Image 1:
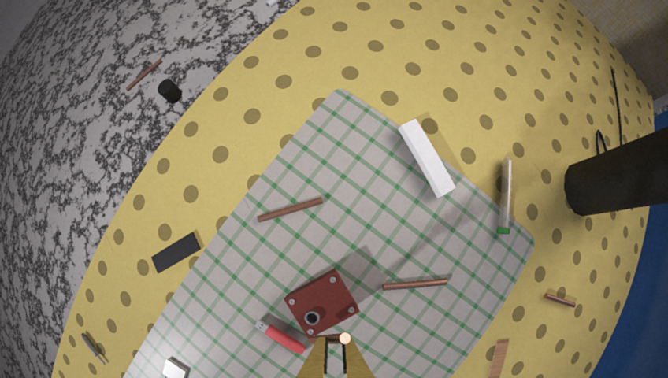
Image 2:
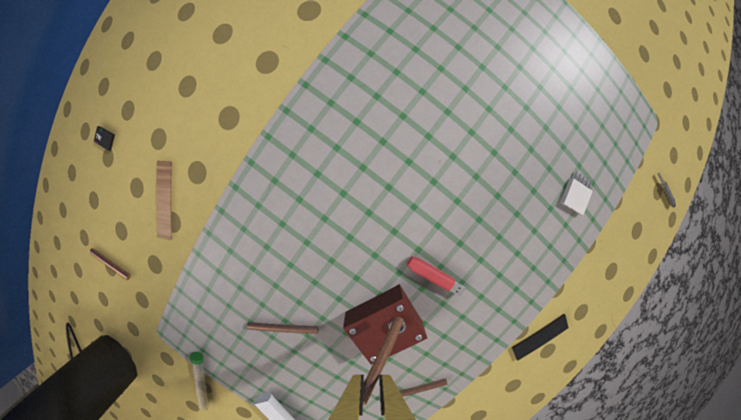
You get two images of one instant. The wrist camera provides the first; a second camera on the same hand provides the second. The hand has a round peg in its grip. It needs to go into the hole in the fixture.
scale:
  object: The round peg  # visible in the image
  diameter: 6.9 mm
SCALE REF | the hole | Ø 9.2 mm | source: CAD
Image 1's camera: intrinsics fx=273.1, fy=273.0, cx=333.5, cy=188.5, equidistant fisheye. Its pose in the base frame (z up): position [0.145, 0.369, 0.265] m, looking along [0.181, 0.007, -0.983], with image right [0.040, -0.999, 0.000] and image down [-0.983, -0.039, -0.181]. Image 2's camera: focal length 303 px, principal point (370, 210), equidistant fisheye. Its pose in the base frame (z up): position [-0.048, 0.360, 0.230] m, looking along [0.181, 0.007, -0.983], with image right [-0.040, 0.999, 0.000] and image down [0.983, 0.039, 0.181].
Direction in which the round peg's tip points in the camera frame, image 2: [0.38, -0.50, 0.78]
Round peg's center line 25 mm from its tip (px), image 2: (386, 348)
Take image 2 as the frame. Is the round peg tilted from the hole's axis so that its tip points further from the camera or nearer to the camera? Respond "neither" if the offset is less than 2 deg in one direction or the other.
Nearer
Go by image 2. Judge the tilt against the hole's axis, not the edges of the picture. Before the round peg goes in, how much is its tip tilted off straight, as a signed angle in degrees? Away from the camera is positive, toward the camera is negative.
-18°
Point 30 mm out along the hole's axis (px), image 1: (308, 329)
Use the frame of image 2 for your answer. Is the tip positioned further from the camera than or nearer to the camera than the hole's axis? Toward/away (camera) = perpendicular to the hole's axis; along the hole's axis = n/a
Nearer
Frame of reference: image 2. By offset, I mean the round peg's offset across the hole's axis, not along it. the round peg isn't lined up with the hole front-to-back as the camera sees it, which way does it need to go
back, away from the camera
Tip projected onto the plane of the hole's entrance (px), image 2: (397, 310)
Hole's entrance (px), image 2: (397, 327)
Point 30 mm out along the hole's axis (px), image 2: (400, 351)
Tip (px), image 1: (311, 339)
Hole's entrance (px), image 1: (311, 318)
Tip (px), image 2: (398, 319)
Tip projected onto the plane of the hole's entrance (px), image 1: (312, 334)
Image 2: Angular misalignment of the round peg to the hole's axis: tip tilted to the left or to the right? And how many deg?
26 deg right
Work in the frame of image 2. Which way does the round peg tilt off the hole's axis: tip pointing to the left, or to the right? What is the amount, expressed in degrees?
26 deg right
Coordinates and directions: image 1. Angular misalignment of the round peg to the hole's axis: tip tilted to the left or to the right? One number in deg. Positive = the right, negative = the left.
-17
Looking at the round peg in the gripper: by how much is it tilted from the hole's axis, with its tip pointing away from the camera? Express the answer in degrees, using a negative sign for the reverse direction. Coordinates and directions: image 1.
27
